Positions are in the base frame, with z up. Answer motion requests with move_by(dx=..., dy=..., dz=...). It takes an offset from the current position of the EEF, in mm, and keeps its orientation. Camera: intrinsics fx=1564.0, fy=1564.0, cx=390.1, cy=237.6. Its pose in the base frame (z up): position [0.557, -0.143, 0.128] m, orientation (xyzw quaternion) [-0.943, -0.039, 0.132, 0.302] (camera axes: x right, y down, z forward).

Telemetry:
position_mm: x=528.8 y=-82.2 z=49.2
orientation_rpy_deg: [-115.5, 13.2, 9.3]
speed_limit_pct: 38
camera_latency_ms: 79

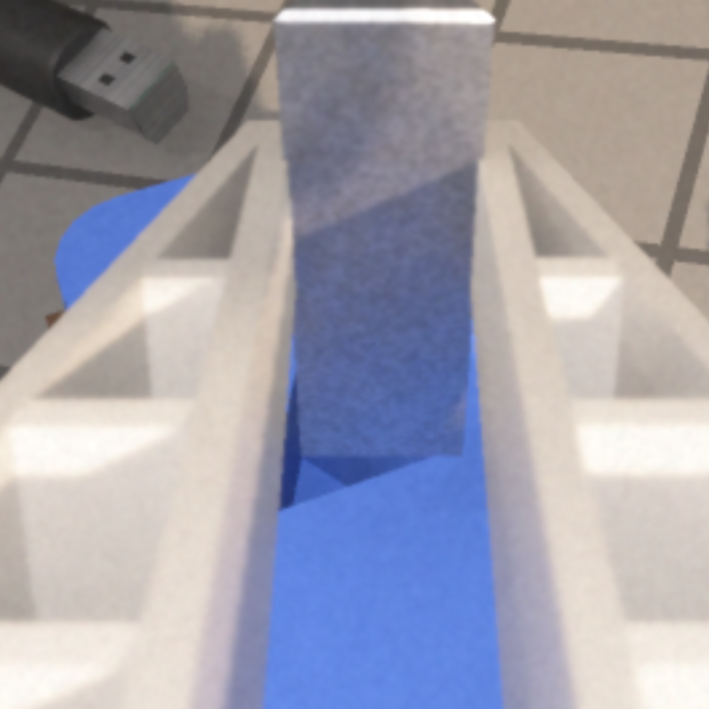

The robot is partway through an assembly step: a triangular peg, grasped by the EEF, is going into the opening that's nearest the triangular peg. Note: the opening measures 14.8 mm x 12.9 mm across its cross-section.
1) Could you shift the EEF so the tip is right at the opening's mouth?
move_by(dx=-6.4, dy=2.1, dz=-8.1)
